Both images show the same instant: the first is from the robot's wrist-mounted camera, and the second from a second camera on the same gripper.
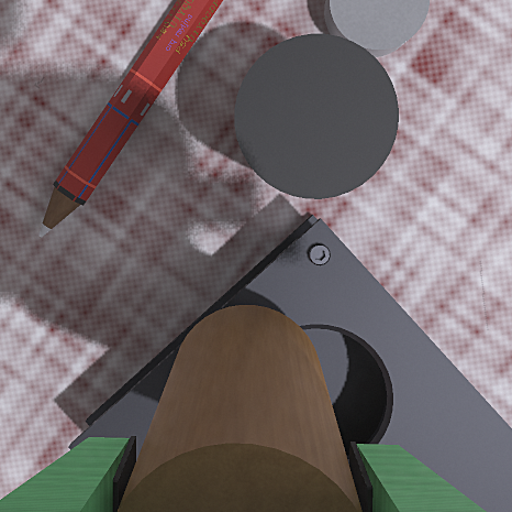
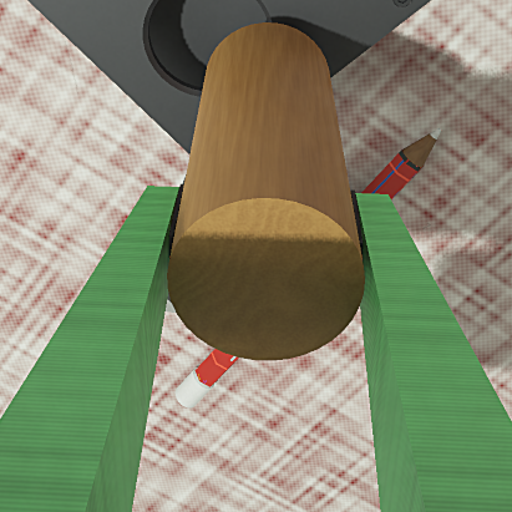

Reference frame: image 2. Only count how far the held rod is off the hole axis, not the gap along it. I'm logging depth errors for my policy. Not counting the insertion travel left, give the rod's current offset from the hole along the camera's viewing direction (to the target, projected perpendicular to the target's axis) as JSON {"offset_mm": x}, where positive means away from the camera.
{"offset_mm": 5.3}

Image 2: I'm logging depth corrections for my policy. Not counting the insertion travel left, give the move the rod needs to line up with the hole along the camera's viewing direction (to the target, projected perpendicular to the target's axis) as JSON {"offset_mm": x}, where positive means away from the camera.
{"offset_mm": -5.3}

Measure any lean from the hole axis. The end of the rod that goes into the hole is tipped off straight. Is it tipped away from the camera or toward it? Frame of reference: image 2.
away

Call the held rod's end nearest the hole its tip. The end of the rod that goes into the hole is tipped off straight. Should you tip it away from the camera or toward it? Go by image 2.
toward
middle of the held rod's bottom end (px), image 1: [247, 377]
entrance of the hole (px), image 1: [316, 399]
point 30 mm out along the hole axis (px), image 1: [330, 440]
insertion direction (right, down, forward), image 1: [0.05, -0.08, 1.00]
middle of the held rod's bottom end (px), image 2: [267, 82]
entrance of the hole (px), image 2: [208, 38]
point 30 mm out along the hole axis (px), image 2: [197, 87]
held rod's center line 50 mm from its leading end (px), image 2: [266, 180]
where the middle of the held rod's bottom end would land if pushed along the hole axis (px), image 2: [268, 65]
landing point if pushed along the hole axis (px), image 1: [246, 366]
